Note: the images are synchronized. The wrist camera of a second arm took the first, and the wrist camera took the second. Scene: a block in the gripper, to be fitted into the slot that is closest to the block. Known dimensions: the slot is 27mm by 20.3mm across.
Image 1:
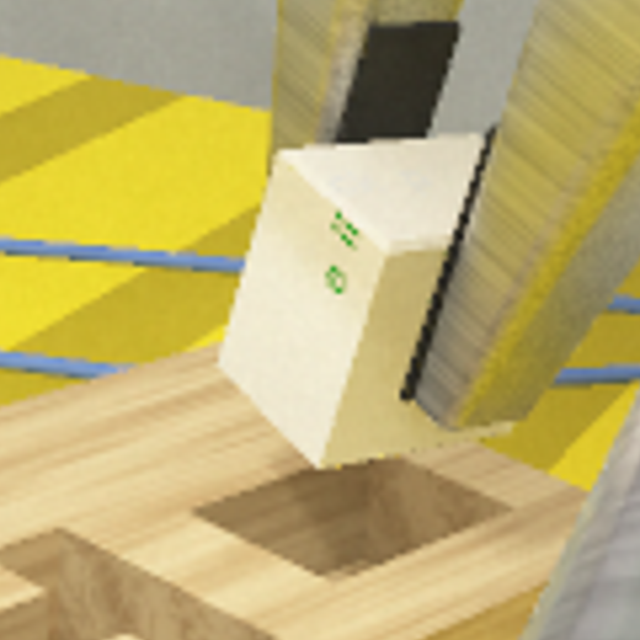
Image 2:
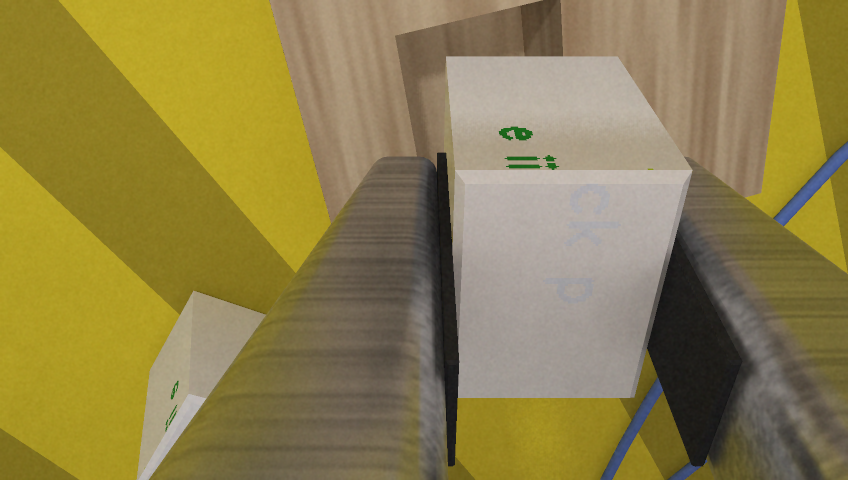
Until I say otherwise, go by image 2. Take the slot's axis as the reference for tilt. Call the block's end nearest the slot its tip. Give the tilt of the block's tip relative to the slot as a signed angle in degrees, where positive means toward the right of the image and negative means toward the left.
+14°

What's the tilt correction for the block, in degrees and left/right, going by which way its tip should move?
14° left

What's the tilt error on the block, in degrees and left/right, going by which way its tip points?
14° right

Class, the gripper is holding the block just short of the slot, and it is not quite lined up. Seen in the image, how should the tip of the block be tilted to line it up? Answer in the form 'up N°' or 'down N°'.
down 3°

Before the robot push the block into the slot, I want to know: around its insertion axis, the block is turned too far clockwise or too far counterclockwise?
Too far clockwise
